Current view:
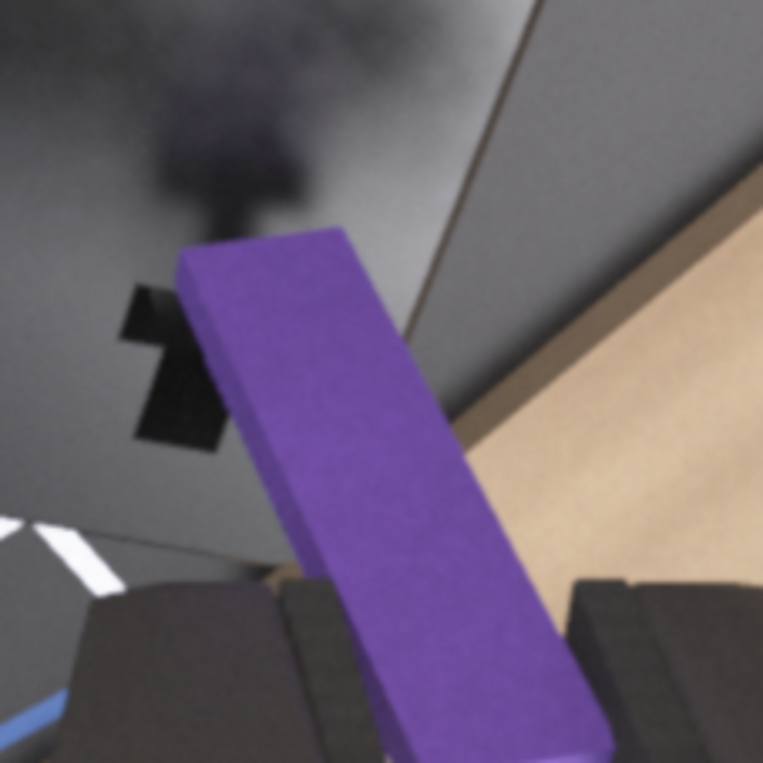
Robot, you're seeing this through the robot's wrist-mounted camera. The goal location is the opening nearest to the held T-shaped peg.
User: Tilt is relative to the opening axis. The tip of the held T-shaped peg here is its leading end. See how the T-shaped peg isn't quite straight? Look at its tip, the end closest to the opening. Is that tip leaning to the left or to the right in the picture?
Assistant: Left
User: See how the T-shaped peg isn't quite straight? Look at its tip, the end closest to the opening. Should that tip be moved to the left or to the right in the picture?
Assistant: Right
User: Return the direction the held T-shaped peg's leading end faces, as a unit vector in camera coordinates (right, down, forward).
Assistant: [-0.21, -0.65, 0.73]
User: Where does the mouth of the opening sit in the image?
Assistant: (199, 374)
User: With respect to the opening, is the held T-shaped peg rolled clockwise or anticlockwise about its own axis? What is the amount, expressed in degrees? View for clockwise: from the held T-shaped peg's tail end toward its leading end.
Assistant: Anticlockwise, 12°
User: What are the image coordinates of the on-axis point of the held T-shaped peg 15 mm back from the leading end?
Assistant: (368, 543)
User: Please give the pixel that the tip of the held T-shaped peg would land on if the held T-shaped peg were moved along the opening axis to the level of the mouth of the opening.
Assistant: (241, 266)
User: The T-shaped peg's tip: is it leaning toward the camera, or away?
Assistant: toward
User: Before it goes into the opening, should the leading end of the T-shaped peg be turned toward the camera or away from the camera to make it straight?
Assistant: away
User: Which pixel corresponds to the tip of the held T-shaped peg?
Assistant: (249, 297)
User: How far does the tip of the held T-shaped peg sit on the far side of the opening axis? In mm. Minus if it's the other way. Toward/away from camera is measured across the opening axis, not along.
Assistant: -5.7
